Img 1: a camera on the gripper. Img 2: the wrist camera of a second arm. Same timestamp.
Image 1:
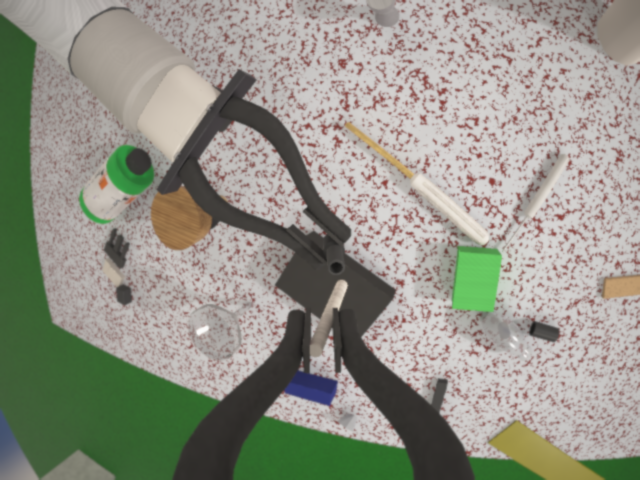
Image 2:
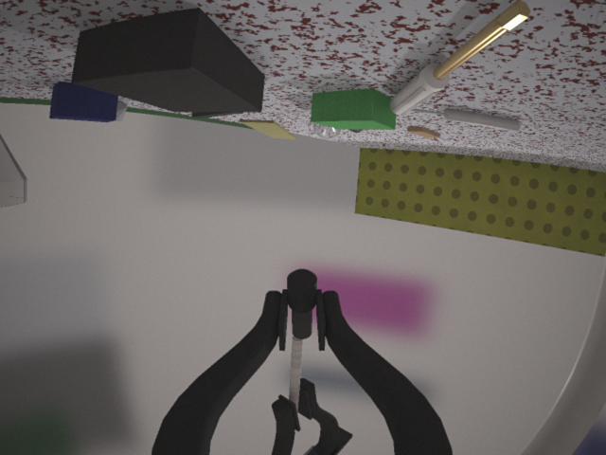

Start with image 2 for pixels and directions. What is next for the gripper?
Tilt the held peg's rear end 4° right and 15° to the far side, pivoting on its tip. Shift the held peg 2.0 mm right and 4.5 mm to the near side. Then slide it straight in.
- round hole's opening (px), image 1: (336, 267)
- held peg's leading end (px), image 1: (341, 285)
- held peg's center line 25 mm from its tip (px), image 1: (332, 308)
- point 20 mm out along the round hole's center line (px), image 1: (338, 288)
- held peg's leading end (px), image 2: (297, 338)
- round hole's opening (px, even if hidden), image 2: (302, 332)
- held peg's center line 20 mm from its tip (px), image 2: (295, 369)
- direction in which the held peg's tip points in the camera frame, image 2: [0.06, -0.97, -0.25]
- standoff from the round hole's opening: 9.6 mm
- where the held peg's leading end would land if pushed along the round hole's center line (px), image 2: (297, 325)
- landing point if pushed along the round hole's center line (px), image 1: (340, 275)

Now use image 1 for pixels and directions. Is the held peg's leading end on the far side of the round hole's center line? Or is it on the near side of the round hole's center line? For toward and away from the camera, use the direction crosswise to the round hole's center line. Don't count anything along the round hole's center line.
far side

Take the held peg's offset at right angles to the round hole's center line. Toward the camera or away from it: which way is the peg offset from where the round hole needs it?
Away
